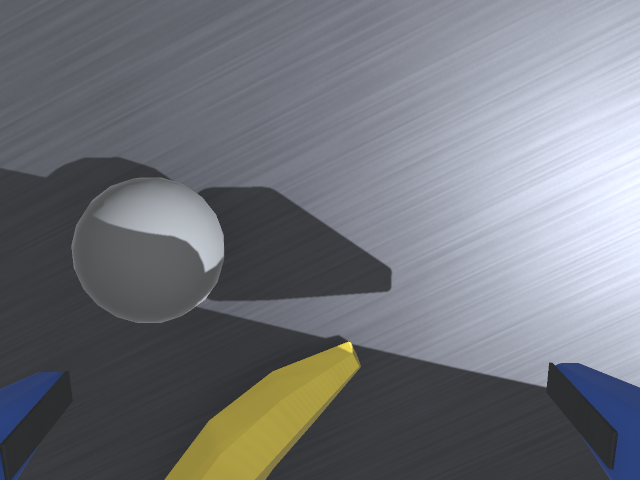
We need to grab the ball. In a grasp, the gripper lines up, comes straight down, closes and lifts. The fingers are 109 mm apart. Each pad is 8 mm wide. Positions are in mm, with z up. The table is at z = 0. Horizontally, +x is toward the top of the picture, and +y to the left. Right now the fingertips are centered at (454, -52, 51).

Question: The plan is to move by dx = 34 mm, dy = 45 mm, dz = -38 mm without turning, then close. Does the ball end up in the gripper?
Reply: Yes

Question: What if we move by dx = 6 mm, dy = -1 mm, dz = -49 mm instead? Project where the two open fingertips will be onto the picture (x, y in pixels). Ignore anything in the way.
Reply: (136, 289) and (487, 283)

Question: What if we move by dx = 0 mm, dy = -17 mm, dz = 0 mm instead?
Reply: (148, 385) and (621, 376)
